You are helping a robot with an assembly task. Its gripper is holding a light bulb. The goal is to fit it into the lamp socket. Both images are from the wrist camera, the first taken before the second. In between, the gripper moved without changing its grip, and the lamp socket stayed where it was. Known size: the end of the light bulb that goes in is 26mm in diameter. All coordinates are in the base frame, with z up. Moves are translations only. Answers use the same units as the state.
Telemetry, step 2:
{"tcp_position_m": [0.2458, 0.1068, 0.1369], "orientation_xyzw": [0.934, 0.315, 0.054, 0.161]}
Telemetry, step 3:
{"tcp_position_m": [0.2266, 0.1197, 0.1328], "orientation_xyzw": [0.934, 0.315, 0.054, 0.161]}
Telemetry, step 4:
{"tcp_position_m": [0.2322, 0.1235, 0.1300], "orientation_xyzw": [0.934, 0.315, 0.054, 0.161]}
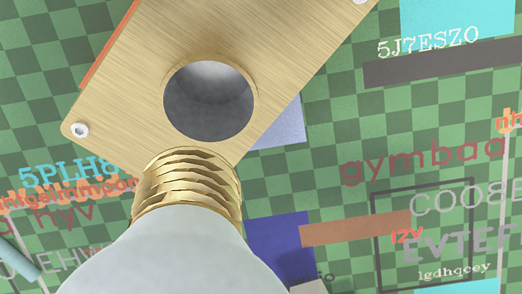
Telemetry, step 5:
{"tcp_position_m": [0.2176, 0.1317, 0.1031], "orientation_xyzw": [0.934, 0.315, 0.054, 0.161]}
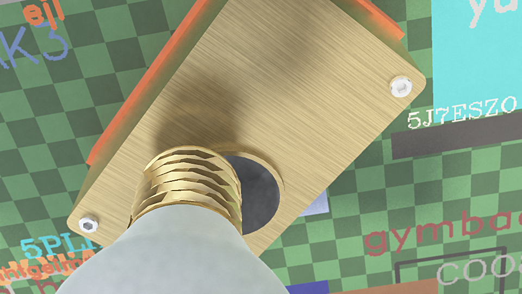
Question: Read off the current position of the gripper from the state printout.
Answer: [0.2176, 0.1317, 0.1031]
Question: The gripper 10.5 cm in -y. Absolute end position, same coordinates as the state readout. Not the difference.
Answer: [0.2176, 0.0267, 0.1031]
